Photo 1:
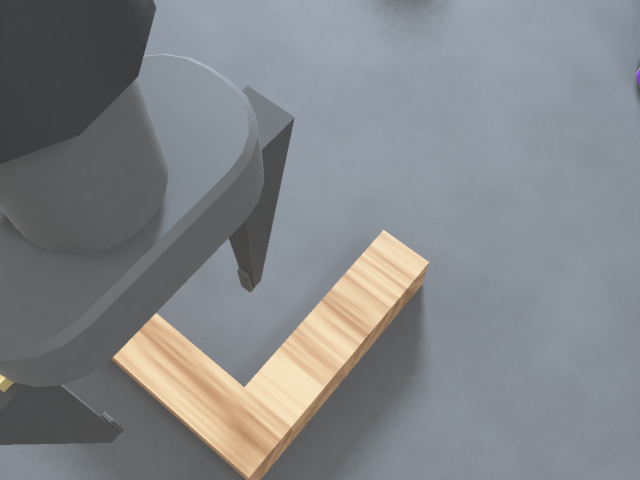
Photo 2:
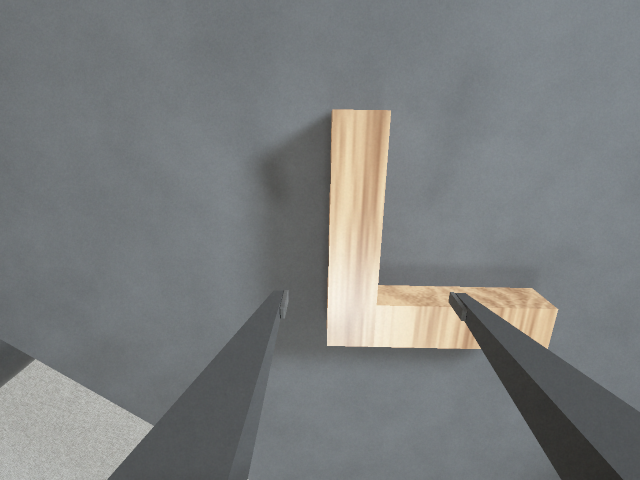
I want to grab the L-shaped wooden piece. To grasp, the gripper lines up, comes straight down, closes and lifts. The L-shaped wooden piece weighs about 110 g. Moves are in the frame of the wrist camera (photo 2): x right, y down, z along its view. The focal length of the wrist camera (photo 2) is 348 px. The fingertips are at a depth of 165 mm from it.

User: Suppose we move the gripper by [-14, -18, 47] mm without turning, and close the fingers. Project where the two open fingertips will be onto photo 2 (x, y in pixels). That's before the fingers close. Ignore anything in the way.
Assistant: [271, 253] and [396, 255]

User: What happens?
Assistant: It's held firmly, and lifts cleanly.

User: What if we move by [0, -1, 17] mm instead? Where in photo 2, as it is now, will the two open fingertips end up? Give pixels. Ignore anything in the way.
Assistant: [291, 288] and [436, 289]

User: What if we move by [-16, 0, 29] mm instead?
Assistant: [264, 286] and [400, 288]
